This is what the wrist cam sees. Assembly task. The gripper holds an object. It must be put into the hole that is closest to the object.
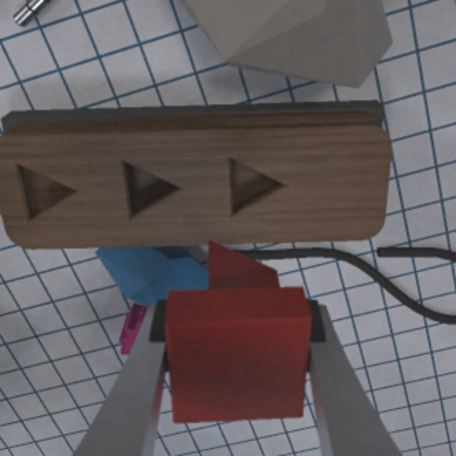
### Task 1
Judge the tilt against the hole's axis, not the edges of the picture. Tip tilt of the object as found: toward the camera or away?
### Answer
As found, the tip is tilted 2° toward the camera.
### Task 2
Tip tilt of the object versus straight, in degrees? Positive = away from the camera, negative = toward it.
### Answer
-2°
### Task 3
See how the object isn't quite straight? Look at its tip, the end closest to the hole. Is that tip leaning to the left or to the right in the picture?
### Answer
Left
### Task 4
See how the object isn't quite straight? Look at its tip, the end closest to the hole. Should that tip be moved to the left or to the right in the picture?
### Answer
Right
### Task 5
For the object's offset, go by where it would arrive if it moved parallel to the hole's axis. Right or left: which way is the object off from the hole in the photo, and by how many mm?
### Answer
Left, 7.3 mm
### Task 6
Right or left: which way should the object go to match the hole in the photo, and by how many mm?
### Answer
Right, 7.3 mm
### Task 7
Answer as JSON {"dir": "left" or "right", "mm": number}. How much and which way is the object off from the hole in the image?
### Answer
{"dir": "left", "mm": 7.3}
